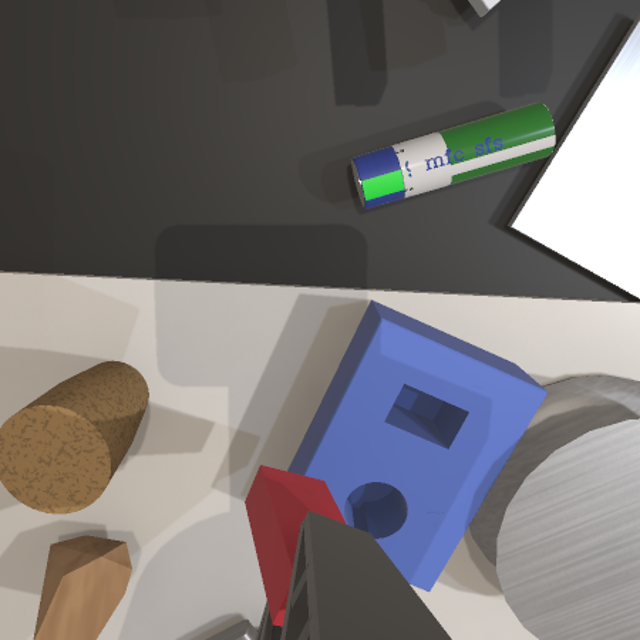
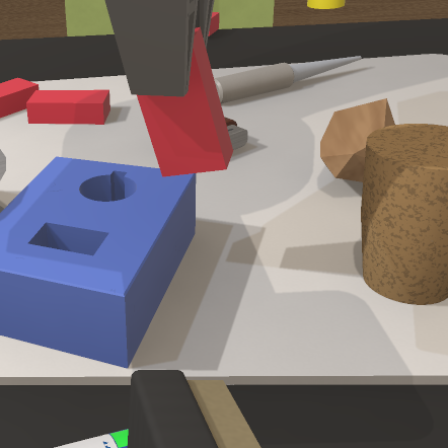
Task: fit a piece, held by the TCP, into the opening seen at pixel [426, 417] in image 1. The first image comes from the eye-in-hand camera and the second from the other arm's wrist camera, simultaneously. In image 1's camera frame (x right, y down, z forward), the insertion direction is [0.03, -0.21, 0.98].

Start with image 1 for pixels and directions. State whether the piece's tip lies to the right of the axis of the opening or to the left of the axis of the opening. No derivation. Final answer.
Left

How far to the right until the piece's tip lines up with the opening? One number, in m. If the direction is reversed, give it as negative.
0.0391

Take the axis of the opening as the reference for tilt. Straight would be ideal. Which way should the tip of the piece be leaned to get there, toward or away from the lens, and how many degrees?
Away from the lens, 5°

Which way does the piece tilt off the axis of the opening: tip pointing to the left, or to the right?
Left

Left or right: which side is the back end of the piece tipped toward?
Right

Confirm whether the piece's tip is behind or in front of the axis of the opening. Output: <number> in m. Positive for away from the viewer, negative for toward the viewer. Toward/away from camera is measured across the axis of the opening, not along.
0.0071

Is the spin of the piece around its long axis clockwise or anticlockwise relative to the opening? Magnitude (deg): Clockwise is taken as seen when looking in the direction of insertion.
2° anticlockwise
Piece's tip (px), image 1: (285, 491)
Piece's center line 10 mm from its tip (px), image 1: (294, 516)
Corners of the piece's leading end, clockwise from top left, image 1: (260, 464), (324, 480), (309, 516), (244, 502)
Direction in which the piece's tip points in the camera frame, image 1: [-0.22, -0.23, 0.95]
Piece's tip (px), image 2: (197, 164)
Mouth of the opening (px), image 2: (68, 238)
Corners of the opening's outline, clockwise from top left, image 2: (45, 222), (109, 232), (93, 255), (27, 243)
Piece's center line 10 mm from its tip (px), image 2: (188, 132)
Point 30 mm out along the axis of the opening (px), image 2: (60, 137)
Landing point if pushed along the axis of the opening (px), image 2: (197, 204)
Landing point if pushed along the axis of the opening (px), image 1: (287, 464)

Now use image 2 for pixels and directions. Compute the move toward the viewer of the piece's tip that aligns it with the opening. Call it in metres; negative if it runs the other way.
0.0174

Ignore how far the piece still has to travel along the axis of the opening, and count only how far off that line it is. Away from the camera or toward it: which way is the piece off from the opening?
away

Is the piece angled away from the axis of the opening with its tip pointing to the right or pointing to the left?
Right

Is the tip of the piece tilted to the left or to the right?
The tip is tilted to the right.
